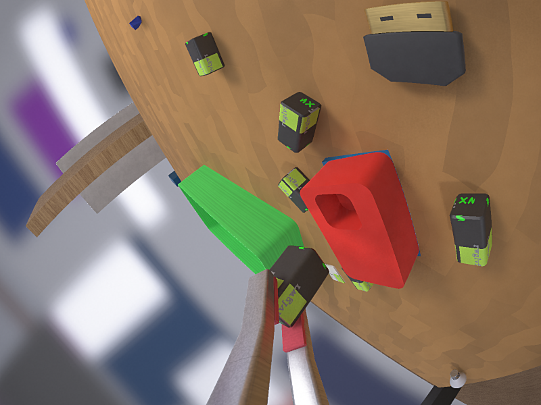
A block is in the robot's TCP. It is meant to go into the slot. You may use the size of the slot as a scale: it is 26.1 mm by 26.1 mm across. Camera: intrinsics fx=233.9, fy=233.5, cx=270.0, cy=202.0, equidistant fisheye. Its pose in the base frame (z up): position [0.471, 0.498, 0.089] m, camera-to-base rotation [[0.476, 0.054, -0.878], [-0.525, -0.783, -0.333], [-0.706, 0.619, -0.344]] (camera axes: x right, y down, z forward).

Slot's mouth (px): (338, 212)
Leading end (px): (309, 257)
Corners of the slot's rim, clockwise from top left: (311, 195), (347, 193), (364, 230), (330, 228)
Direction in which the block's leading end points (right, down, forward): [0.60, -0.66, 0.46]
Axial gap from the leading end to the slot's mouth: 33.6 mm
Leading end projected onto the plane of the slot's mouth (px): (343, 213)
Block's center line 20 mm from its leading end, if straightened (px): (283, 289)
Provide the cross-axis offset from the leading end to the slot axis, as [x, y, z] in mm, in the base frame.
[-4.1, 0.2, 0.5]
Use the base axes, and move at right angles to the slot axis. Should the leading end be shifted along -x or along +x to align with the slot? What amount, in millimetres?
-x, 4.1 mm
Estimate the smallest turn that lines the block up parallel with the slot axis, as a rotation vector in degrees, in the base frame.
[-3, -2, 0]
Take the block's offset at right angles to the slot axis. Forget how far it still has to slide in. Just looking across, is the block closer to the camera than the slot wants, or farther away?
closer
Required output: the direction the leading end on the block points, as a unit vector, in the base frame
[-0.16, 0.05, -0.99]
